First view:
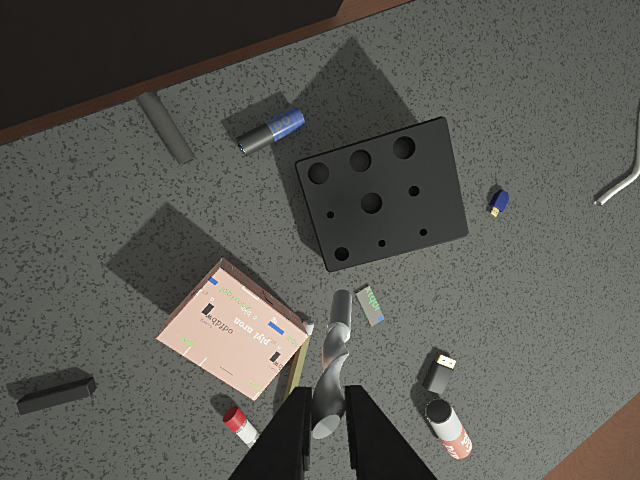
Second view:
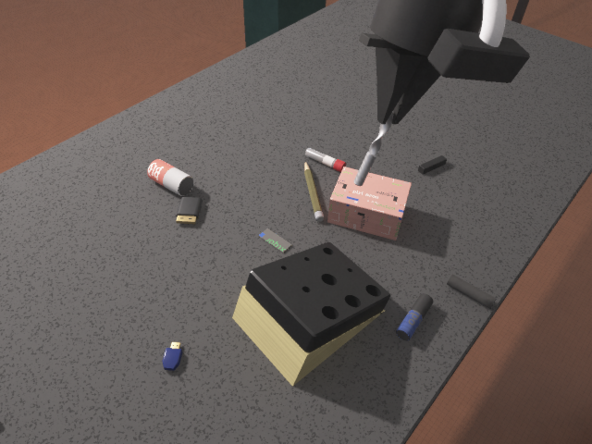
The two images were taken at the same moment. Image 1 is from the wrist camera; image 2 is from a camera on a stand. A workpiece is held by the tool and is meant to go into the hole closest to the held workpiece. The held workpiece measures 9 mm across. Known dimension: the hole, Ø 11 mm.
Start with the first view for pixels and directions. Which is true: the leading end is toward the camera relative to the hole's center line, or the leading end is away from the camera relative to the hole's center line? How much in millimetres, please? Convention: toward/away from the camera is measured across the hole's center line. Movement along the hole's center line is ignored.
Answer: Toward, 1.6 mm
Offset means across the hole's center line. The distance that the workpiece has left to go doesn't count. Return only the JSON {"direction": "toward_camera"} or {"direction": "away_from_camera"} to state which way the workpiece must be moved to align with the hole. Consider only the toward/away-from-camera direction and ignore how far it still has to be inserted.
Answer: {"direction": "away_from_camera"}
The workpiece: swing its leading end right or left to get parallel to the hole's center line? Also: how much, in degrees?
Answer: Left, 4 degrees
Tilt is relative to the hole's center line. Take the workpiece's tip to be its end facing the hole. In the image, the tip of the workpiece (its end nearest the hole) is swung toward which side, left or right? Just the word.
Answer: right
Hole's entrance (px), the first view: (341, 254)
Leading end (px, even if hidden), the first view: (342, 297)
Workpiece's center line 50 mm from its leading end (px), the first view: (333, 366)
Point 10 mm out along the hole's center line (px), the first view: (341, 257)
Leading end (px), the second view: (357, 184)
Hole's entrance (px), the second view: (328, 251)
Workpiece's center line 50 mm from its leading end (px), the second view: (380, 135)
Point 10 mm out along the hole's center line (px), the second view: (331, 243)
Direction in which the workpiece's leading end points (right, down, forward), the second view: [-0.33, 0.80, 0.50]
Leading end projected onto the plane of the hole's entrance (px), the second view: (329, 252)
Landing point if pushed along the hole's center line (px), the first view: (341, 252)
